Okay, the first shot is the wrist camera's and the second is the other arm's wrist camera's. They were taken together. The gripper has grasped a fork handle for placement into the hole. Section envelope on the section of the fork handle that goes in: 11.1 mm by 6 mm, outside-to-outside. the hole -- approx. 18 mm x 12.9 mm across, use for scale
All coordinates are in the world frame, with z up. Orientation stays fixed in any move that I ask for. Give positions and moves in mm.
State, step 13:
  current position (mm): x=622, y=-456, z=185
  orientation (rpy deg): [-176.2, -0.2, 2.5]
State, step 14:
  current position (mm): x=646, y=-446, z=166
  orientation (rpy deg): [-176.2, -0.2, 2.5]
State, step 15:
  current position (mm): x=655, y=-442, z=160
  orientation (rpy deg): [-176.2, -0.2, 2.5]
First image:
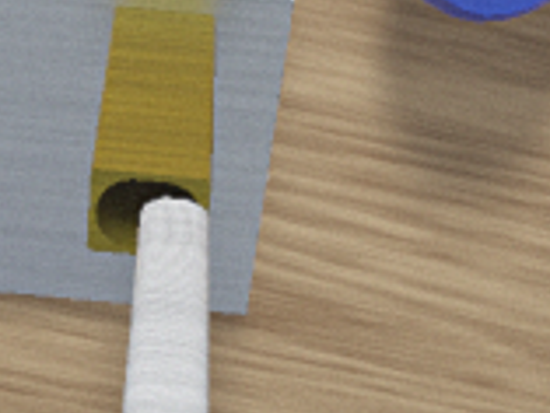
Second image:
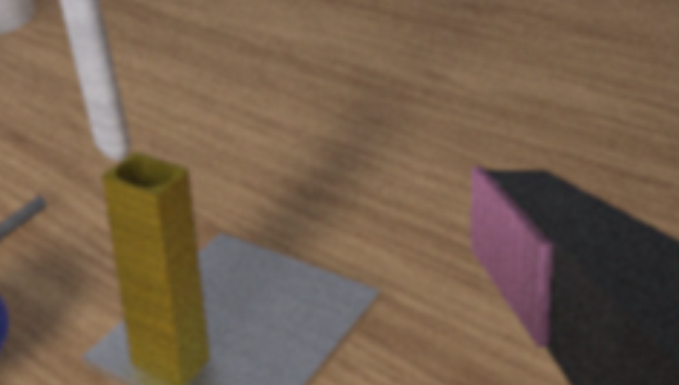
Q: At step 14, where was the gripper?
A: x=646, y=-446, z=166

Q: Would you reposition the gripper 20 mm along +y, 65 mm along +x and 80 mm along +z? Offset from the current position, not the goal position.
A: x=65, y=20, z=80
